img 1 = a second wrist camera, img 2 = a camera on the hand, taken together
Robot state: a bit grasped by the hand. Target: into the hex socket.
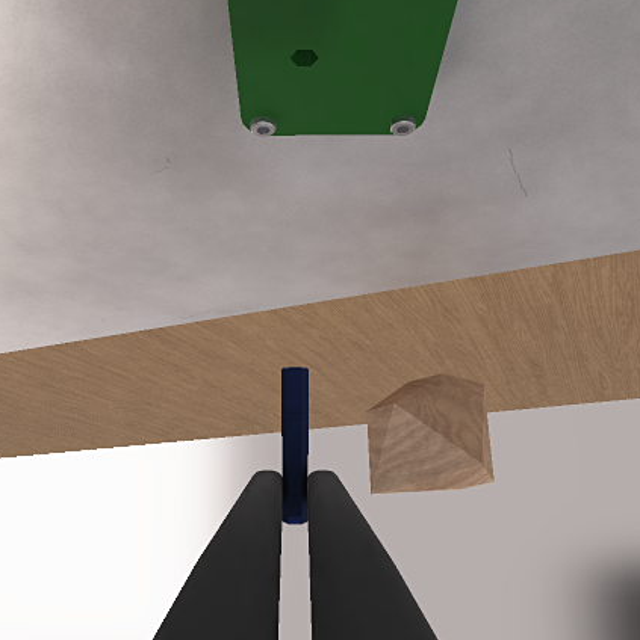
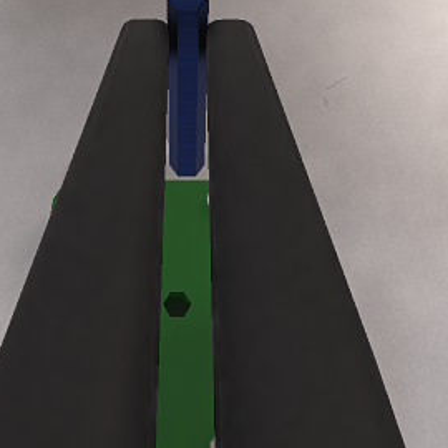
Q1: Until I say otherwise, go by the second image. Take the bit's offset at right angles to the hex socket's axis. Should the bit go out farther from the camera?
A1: No
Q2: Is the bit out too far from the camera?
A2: Yes
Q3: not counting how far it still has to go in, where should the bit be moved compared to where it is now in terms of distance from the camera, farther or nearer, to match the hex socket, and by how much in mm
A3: nearer, 2.7 mm
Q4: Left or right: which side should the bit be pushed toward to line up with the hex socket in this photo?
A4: left
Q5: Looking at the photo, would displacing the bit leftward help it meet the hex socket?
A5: Yes
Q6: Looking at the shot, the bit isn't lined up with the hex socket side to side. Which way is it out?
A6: Right
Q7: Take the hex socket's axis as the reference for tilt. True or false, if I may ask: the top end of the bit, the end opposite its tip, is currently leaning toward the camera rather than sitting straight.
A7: False
